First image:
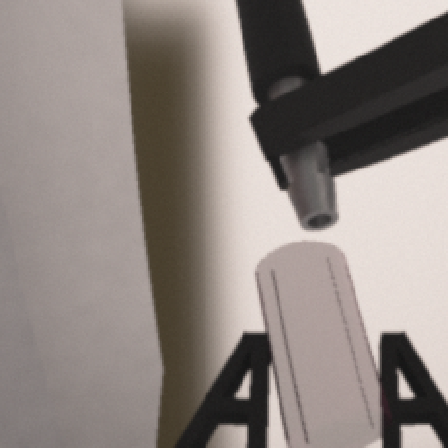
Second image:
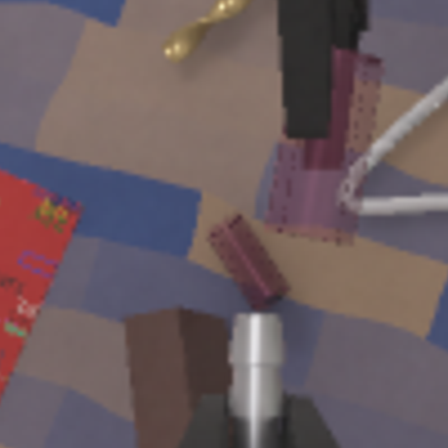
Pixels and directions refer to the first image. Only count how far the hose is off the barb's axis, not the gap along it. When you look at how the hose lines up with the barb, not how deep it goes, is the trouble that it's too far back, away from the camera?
No
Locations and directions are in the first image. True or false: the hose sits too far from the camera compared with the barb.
False
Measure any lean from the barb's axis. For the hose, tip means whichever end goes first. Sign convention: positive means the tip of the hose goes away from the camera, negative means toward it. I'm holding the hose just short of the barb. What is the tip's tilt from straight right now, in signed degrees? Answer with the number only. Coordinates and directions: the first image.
10
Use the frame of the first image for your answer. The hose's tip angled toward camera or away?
away
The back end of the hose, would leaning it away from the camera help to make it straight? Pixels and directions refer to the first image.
Yes
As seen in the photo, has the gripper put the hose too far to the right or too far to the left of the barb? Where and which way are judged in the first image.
It has put it too far to the left.
